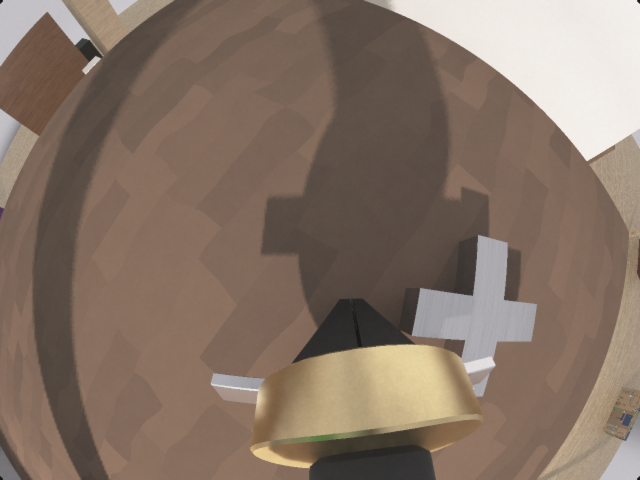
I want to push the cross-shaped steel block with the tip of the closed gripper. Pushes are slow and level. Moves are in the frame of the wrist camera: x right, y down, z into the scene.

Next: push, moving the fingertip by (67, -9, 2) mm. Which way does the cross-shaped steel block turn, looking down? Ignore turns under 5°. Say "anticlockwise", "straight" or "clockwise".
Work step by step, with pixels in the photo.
The push goes from (350, 301) to (458, 280).
In the photo, it goes mostly right.
The center of mass is at (475, 317).
The push's line passes above the center of mass.
Pushing right, above the center of mass, turns it clockwise.
Answer: clockwise

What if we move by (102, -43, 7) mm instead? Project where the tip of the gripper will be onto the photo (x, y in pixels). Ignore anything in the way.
(495, 226)

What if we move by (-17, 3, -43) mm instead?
(320, 336)

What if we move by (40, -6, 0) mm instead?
(419, 288)

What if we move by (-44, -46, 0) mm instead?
(268, 216)

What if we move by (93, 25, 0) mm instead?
(485, 328)
